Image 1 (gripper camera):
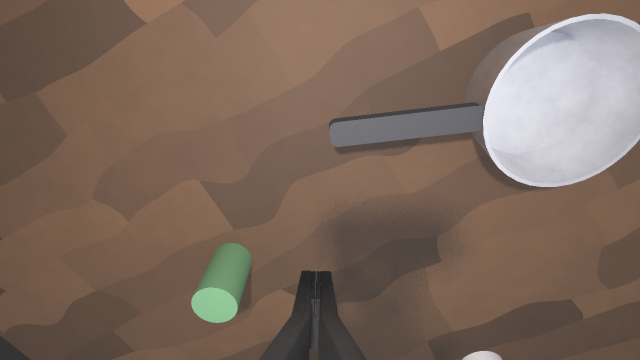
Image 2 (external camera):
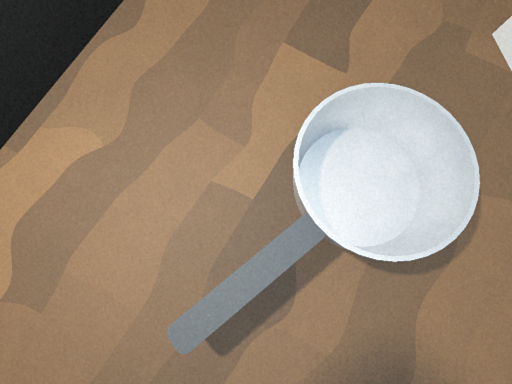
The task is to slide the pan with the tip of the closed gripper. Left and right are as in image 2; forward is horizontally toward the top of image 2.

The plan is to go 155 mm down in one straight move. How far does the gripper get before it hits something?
All the way
